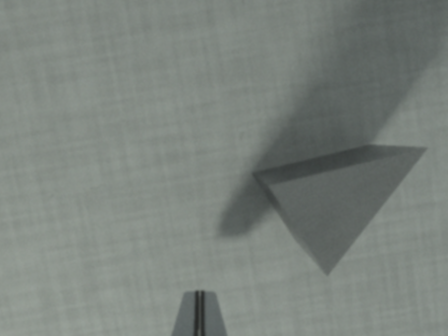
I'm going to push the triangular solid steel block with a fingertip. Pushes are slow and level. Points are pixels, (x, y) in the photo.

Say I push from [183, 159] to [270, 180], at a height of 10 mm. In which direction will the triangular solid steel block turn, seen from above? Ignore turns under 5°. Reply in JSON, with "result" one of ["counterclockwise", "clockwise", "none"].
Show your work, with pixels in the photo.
In the photo, it goes mostly right.
The center of mass is at [320, 193]. Projected to the push's height, it's at [314, 190].
The push's line passes through the center of mass.
Pushing right, through the center of mass, slides it with almost no turn.
Answer: {"result": "none"}
